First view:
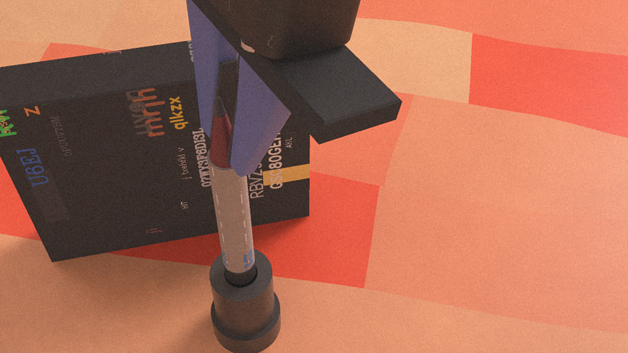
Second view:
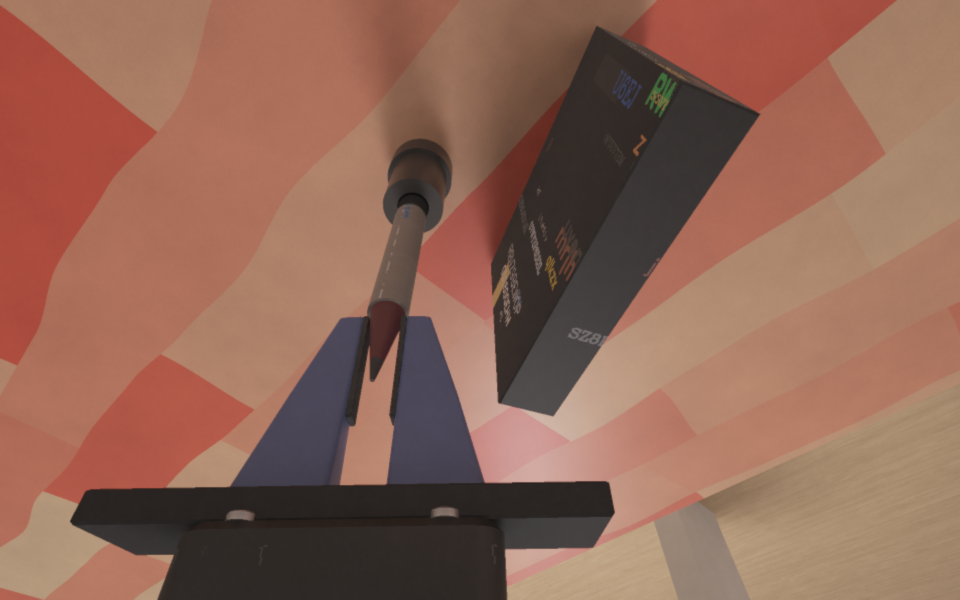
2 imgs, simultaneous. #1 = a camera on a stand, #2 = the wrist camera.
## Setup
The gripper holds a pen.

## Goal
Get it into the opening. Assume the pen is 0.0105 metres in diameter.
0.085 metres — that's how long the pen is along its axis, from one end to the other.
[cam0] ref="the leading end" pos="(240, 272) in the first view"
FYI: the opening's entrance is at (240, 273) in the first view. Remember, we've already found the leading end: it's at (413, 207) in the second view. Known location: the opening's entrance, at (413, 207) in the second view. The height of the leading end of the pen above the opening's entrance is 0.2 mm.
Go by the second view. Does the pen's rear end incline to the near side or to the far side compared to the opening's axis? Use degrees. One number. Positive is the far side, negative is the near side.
0

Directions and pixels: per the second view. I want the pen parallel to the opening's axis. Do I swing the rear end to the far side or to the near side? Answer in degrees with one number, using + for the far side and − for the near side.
0

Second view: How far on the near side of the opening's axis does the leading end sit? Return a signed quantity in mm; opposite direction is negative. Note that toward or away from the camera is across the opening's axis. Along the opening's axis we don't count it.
0.1
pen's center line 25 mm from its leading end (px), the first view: (235, 231)
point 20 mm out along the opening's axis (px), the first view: (236, 240)
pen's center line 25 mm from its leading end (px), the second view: (405, 241)
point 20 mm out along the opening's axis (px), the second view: (406, 234)
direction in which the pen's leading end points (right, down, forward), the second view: [-0.01, -0.59, 0.81]
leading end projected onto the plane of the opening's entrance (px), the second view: (413, 207)
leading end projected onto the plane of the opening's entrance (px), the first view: (240, 273)

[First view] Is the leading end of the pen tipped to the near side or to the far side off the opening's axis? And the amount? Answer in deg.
0 degrees

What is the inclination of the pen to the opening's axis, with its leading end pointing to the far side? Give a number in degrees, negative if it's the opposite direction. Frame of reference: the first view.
0
